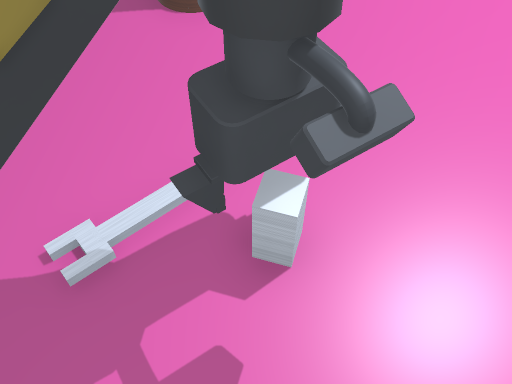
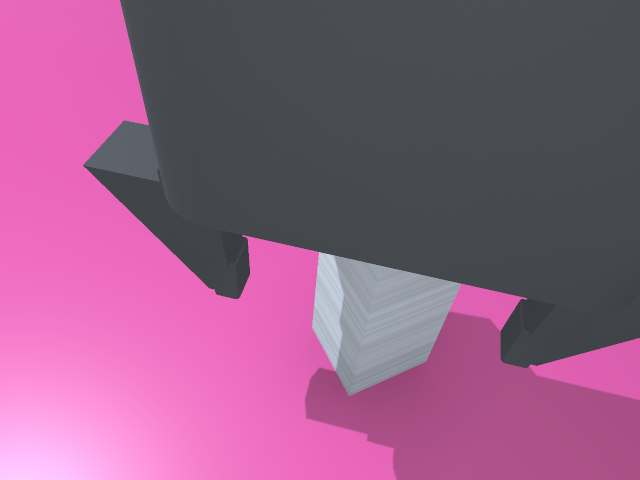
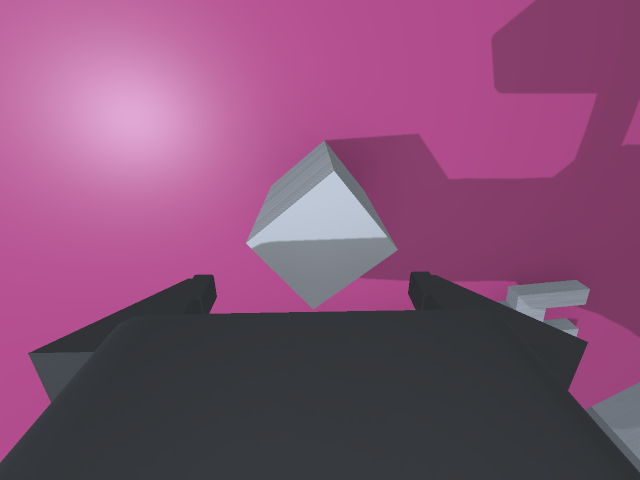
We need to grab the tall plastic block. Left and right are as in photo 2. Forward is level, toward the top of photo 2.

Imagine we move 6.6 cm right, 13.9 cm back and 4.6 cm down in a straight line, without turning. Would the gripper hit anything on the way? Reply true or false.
false
